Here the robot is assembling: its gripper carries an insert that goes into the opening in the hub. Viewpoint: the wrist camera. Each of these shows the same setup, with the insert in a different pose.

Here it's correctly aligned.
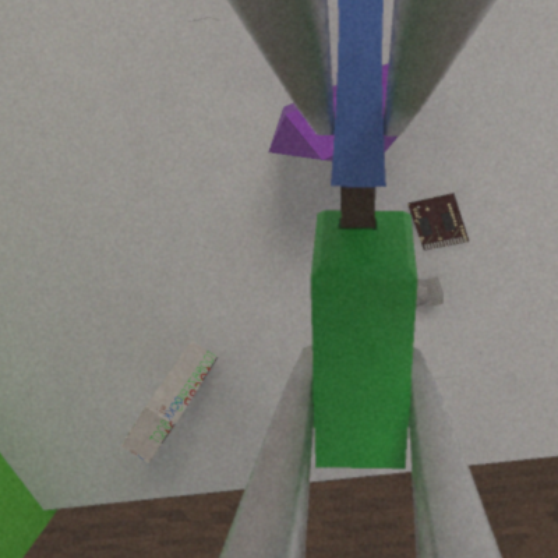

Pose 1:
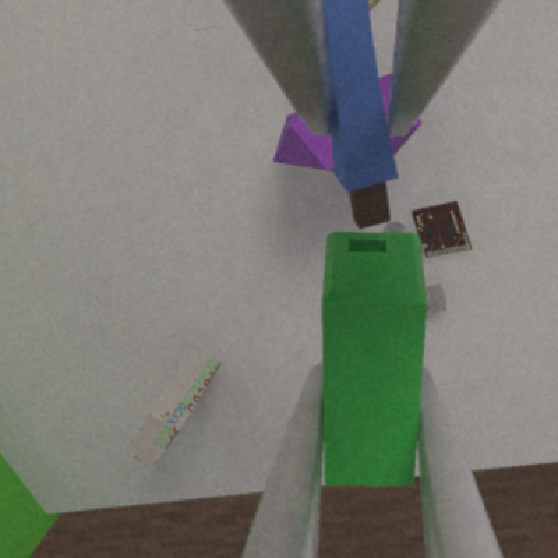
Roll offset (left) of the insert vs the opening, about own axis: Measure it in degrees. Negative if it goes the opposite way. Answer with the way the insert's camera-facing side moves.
-17
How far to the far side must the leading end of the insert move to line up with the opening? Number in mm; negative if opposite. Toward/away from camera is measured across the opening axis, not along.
-1
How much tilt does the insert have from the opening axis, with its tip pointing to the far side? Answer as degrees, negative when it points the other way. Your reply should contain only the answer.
1
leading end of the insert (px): x=372, y=221
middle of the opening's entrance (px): x=367, y=245
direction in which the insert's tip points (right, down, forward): [0.14, 0.82, 0.56]
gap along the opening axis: 5 mm

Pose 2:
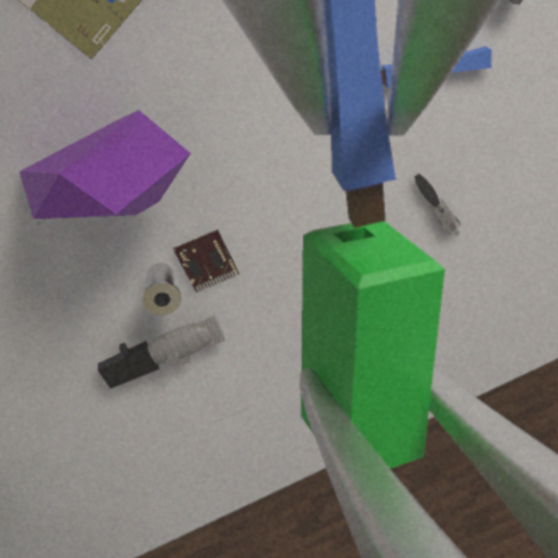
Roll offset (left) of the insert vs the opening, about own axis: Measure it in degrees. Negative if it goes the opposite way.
12
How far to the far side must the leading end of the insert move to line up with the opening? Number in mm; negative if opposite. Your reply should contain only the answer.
4
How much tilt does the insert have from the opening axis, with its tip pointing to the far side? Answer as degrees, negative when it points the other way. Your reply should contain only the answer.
7
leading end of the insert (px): x=366, y=220
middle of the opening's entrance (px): x=354, y=234
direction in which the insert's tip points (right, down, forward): [0.09, 0.81, 0.58]
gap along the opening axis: 5 mm

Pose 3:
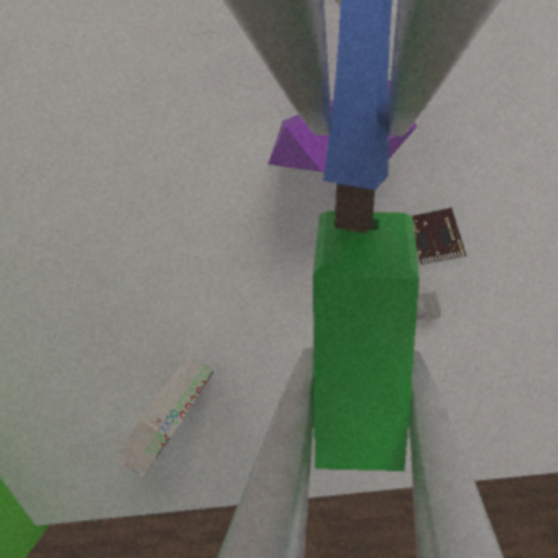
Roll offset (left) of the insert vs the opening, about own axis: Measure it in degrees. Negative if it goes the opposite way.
18
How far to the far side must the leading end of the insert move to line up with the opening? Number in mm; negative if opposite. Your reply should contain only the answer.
3
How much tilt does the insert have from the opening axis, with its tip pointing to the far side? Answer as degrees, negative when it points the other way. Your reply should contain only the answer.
-5
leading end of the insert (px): x=353, y=227
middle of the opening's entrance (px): x=359, y=224
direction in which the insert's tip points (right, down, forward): [-0.05, 0.89, 0.44]
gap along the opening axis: 1 mm

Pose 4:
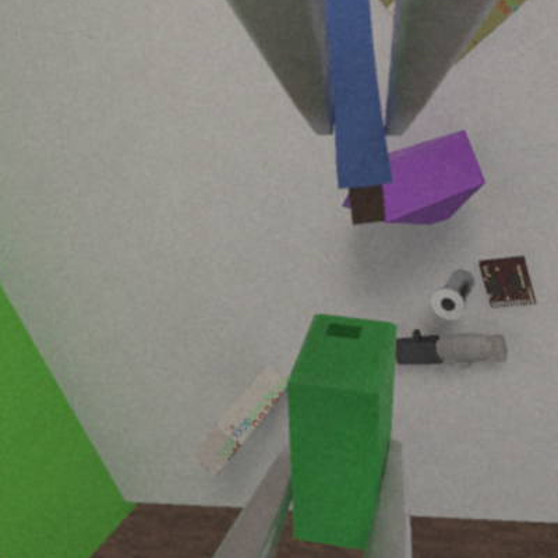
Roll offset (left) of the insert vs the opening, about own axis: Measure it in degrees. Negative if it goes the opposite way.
-15
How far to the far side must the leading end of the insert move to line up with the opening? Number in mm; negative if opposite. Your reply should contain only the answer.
2
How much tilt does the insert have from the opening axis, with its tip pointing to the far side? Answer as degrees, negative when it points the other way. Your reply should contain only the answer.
6
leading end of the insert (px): x=368, y=218
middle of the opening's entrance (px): x=344, y=331
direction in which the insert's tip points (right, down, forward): [0.10, 0.78, 0.62]
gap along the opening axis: 29 mm

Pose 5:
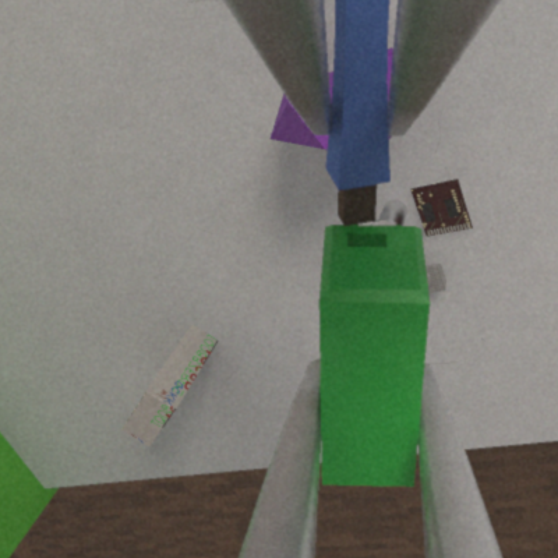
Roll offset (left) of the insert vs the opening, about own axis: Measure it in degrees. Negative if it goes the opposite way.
-19
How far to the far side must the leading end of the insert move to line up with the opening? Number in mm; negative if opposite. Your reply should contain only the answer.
-7
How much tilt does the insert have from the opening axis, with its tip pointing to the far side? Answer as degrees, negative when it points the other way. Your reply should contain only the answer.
2
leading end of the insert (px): x=356, y=219
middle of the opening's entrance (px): x=367, y=240
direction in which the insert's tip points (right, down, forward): [-0.01, 0.79, 0.61]
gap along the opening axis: 0 mm

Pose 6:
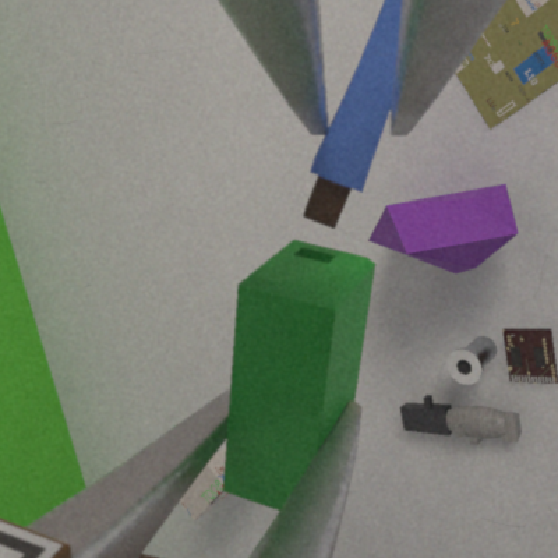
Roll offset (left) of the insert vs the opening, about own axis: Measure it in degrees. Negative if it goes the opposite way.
-16
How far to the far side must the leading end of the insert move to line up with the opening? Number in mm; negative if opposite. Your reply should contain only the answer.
1
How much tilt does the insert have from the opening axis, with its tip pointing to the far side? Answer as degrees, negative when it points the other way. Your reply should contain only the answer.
5
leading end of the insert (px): x=319, y=219
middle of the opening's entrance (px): x=315, y=255
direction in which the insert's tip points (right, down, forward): [-0.36, 0.81, 0.46]
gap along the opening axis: 8 mm

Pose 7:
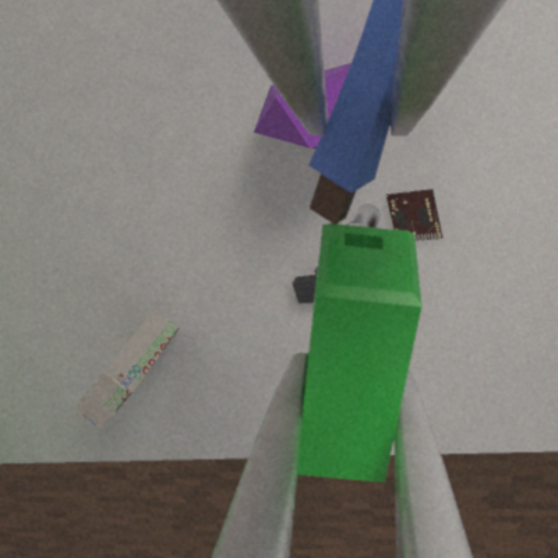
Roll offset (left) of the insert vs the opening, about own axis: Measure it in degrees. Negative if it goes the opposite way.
31
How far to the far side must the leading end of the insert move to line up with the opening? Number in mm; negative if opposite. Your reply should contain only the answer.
-3
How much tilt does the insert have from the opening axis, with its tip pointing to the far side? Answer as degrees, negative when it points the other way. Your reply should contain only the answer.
3
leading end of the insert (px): x=327, y=214
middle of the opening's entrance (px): x=363, y=241
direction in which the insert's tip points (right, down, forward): [-0.29, 0.74, 0.61]
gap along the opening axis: 3 mm
